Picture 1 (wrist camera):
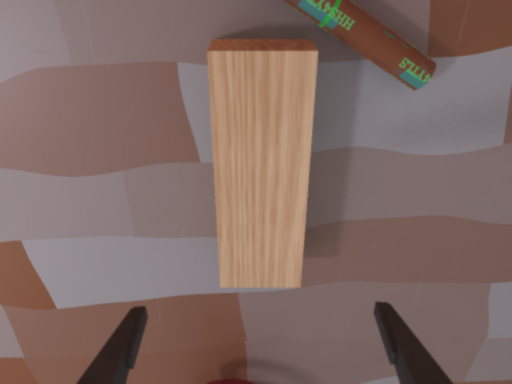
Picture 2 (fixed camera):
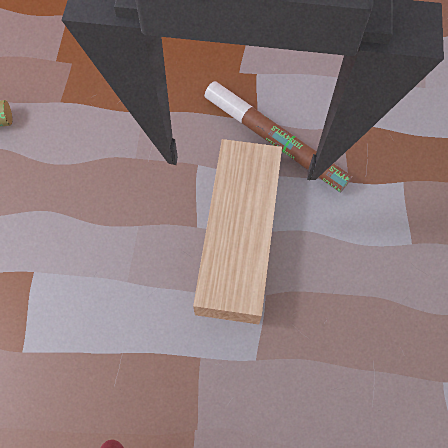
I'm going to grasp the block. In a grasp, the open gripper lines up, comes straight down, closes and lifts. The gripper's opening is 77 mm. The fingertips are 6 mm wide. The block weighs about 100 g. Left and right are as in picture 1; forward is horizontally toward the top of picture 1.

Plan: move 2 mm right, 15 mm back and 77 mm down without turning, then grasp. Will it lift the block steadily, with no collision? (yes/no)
no
